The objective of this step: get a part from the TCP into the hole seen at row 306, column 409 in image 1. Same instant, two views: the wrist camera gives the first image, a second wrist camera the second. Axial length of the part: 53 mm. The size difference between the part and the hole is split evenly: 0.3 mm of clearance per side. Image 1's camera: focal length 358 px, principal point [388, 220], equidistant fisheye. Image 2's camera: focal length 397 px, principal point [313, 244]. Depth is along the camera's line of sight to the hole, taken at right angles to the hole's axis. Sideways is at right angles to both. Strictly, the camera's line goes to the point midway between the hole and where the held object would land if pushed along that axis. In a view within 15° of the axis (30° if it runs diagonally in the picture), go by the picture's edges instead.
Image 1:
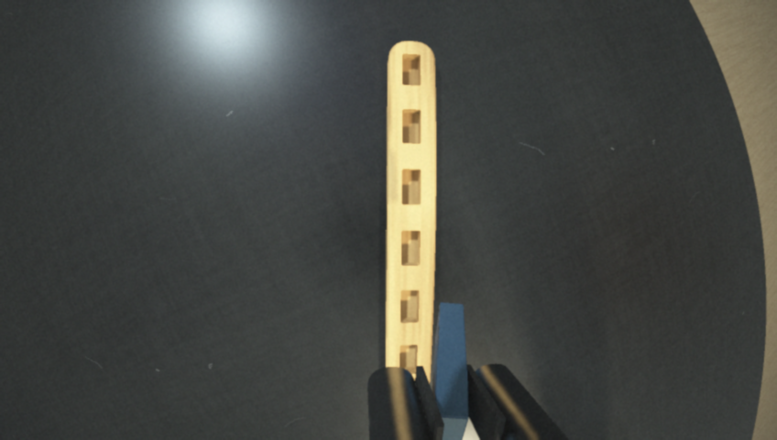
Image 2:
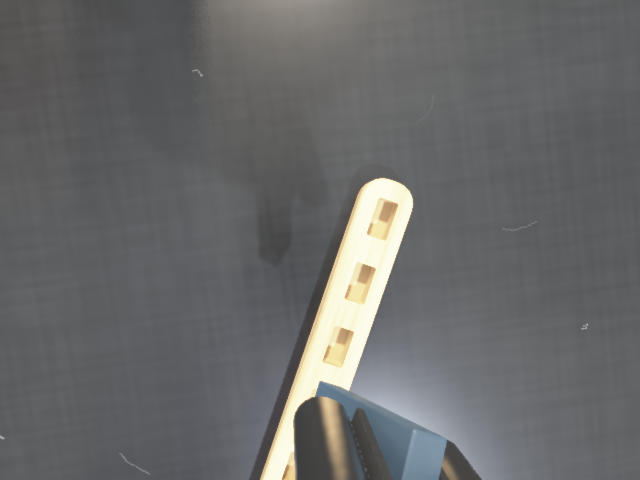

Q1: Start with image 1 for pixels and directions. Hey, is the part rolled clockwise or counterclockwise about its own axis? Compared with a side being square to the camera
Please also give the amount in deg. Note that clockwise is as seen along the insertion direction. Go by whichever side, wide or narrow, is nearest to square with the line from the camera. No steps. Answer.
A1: Clockwise, 7°
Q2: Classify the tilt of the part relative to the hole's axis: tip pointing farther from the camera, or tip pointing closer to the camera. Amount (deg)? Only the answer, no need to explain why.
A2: Closer, 8°
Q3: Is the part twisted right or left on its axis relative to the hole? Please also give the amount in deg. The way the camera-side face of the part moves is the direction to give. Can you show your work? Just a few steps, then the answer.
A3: Across its tip, its midline runs from [438, 320] to [459, 322]
Matched to the hole, that would run from [438, 320] to [459, 321]
So it's rolled about 2° right
Final answer: Right, 2°
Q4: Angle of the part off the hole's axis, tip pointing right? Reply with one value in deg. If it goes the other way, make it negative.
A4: 18
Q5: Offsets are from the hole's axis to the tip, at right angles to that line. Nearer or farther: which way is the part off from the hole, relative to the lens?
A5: Nearer
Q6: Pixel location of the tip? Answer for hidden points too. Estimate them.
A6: [449, 321]
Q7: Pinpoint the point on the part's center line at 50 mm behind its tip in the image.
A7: [447, 427]
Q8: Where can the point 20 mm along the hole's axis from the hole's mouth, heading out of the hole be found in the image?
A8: [415, 319]
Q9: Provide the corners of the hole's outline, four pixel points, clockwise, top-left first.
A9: [400, 290], [419, 289], [418, 322], [400, 323]
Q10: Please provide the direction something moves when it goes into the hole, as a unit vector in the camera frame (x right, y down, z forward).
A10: [-0.07, -0.06, 1.00]
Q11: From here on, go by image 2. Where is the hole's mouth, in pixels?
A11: [338, 346]
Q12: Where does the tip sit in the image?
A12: [323, 409]
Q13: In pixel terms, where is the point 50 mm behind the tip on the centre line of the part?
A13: [413, 471]
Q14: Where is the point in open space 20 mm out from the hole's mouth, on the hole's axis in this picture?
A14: [344, 363]
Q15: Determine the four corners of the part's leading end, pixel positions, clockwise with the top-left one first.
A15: [319, 381], [340, 388], [326, 437], [305, 431]
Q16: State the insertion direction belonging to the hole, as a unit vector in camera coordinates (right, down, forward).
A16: [-0.07, -0.06, 1.00]
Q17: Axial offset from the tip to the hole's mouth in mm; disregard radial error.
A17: 46.4 mm
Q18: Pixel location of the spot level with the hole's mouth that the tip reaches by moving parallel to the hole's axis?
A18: [313, 358]
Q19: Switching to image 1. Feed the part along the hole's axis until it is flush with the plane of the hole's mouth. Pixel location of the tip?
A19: [427, 290]
